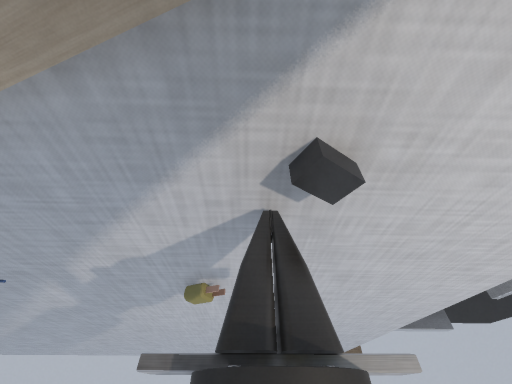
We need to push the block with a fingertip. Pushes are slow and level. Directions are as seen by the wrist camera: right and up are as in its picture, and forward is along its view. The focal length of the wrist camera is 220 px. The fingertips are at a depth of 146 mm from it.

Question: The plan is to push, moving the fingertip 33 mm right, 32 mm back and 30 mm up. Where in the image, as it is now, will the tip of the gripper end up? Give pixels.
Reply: (337, 164)

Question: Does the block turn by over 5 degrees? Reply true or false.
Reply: true
